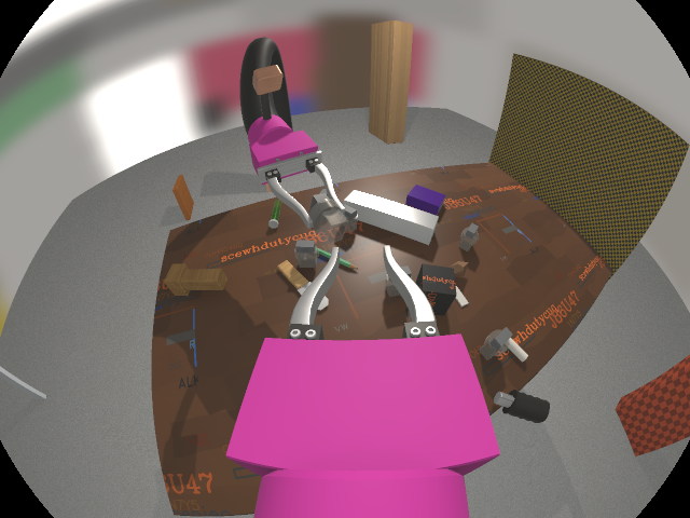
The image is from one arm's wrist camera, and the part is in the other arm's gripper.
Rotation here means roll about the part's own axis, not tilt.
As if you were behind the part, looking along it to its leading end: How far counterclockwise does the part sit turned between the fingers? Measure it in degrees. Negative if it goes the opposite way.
10
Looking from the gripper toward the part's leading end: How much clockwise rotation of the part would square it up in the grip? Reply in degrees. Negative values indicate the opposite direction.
10
